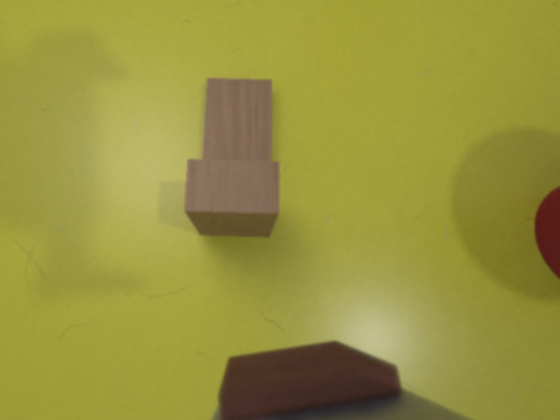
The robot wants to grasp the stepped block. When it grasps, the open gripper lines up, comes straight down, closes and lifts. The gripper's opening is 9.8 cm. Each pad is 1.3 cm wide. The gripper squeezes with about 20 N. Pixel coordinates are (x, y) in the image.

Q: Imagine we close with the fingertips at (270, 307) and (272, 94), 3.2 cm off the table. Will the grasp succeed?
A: Yes.
